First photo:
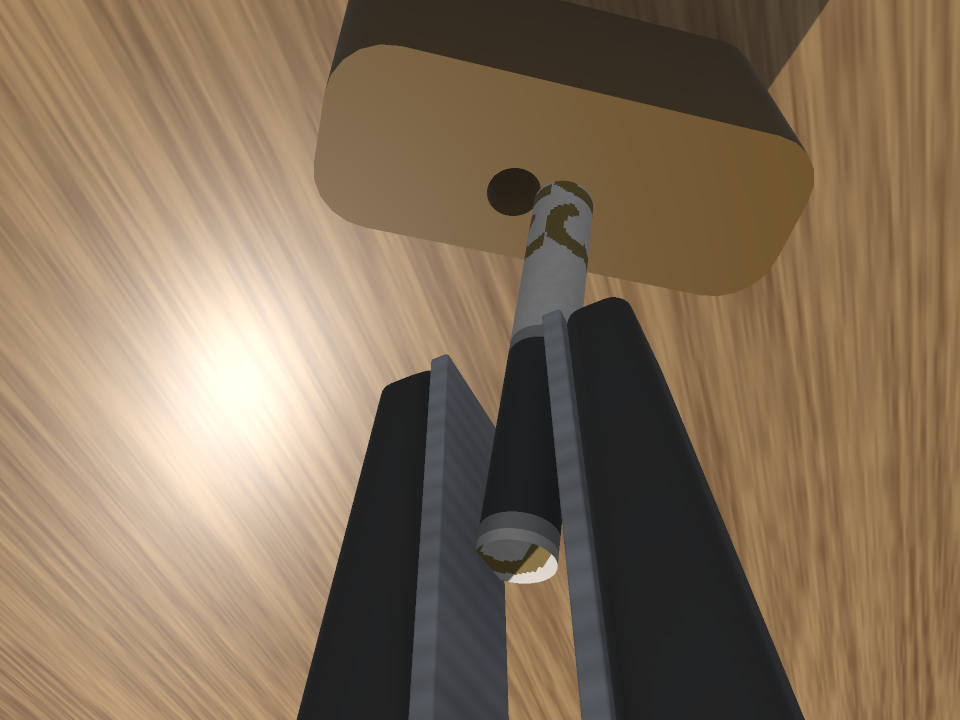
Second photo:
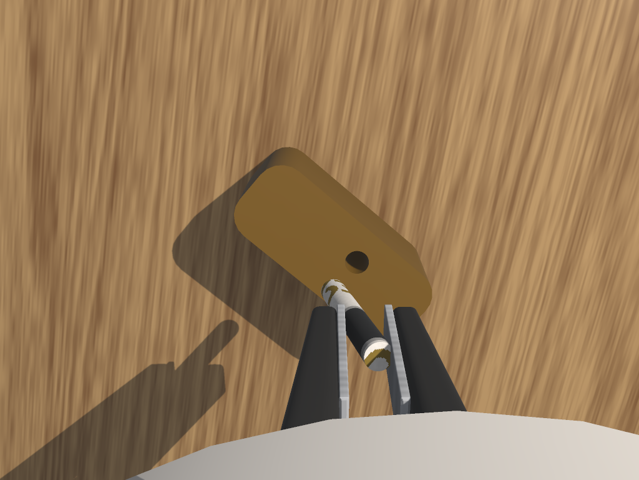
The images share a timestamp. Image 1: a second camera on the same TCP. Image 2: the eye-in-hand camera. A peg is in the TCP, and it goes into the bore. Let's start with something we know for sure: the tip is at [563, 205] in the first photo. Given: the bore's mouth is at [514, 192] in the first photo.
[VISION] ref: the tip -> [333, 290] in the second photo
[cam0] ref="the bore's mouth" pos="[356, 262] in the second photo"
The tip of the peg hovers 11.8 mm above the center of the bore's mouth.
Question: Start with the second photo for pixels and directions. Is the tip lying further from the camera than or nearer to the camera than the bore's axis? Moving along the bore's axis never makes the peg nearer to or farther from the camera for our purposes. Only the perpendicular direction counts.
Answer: Further

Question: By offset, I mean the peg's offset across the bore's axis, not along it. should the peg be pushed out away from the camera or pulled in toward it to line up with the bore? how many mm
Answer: pulled in toward the camera, 2.5 mm

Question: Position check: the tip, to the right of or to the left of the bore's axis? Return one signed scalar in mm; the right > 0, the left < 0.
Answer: -6.1

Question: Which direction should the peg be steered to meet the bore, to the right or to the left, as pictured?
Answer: It should be steered to the right.
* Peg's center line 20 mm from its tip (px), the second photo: [354, 321]
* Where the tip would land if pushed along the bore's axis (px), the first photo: [553, 147]
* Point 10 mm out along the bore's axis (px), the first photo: [519, 242]
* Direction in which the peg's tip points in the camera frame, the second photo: [-0.20, -0.23, 0.95]
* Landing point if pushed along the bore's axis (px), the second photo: [332, 273]

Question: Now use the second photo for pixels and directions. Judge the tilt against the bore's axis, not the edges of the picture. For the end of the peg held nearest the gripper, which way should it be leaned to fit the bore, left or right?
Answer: left

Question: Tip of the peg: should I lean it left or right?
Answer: Right.
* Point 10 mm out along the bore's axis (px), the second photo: [358, 276]
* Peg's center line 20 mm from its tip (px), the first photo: [542, 360]

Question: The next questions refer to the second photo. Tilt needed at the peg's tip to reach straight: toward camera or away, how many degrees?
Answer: Toward, 2°

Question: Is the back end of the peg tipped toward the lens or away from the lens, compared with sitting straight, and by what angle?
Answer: Toward the lens, 2°
